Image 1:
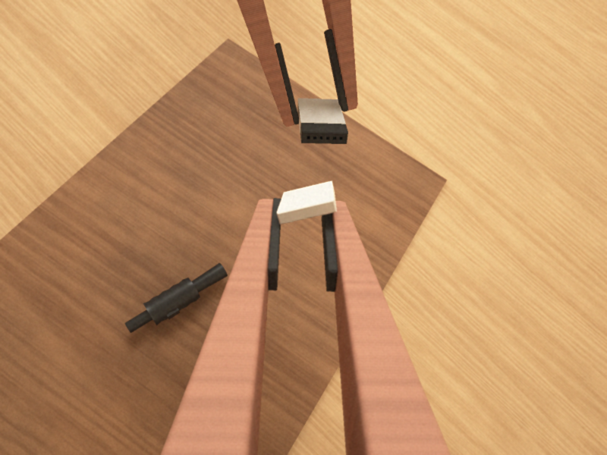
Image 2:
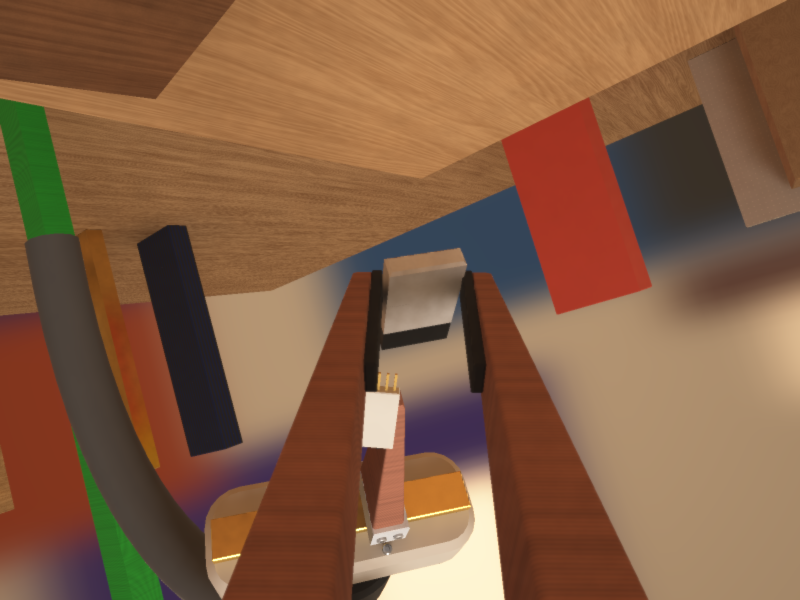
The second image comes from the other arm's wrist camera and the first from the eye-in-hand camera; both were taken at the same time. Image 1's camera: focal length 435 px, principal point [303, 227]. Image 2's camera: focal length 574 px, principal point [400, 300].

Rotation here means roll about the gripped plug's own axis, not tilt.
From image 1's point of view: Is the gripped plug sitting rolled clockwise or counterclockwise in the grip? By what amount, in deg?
Counterclockwise, 16°
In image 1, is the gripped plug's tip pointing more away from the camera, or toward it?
Away
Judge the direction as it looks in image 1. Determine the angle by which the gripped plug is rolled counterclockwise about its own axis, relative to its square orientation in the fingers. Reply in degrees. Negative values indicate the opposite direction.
+16
